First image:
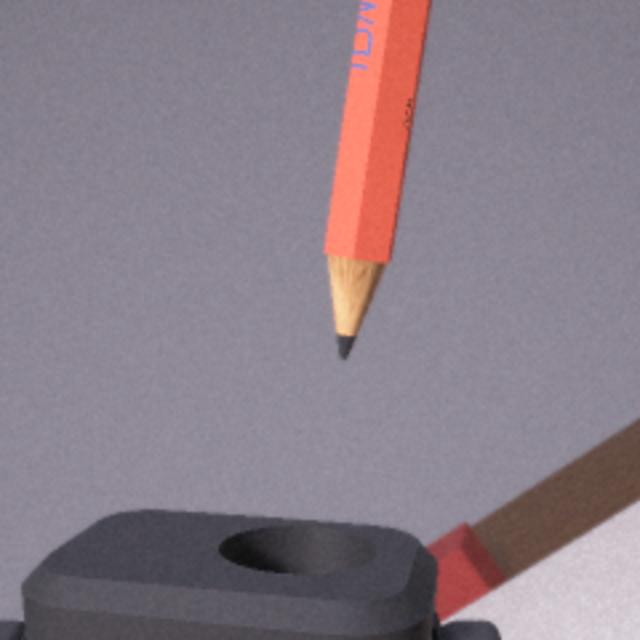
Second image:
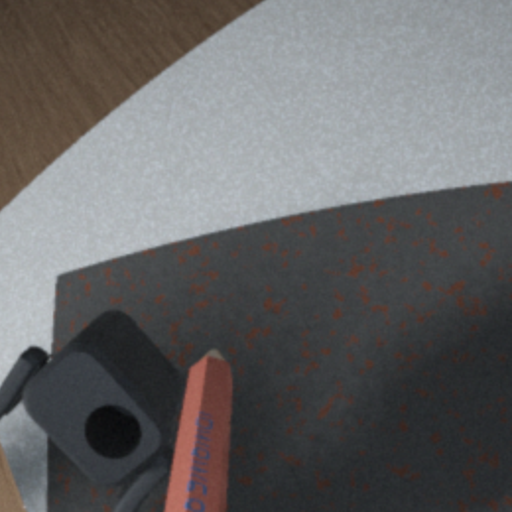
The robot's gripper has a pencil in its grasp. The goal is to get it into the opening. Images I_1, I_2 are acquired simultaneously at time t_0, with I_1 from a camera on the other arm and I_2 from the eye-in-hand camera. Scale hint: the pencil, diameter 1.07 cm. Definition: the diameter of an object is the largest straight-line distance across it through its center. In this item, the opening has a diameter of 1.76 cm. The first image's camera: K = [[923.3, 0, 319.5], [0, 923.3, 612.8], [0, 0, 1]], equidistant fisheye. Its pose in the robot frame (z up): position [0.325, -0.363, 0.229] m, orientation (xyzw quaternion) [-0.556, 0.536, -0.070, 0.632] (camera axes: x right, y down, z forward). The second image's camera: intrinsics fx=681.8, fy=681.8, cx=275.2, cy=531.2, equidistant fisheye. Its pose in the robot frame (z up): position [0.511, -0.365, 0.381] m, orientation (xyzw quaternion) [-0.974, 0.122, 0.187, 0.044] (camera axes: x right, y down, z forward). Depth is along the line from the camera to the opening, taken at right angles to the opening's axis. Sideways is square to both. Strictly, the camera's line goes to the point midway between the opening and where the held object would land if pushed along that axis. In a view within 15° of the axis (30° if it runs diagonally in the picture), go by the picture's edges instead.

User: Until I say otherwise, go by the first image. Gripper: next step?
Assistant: Swing the pencil's back end 6° left and 7° away from the camera, pivoting on its leading end. Shift the pencil 0.5 cm left and 4.3 cm toward the camera. Then slide it straight in.
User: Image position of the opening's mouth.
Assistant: [298, 548]
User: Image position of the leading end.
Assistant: [343, 358]
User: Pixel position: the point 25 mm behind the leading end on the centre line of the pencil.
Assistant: [367, 196]
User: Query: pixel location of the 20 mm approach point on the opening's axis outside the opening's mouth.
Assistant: [302, 367]
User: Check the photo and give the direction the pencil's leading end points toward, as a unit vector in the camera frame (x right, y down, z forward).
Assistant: [-0.13, 0.87, 0.47]
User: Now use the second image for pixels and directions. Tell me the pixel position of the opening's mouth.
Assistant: [112, 432]
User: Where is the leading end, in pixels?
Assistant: [214, 349]
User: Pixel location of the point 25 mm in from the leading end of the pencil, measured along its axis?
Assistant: [209, 392]
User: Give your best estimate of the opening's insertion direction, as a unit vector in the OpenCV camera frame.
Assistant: [-0.02, -0.49, 0.87]
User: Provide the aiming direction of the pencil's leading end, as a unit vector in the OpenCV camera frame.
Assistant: [-0.03, -0.62, 0.78]
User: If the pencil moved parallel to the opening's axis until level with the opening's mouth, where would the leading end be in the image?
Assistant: [218, 334]
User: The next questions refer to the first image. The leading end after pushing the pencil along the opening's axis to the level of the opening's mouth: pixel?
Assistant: [339, 465]
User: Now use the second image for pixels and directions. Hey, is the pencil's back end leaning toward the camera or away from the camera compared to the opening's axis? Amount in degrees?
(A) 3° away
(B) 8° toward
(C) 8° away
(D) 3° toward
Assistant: C
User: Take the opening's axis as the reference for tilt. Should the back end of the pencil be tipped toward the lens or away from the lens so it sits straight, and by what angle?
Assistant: Toward the lens, 8°
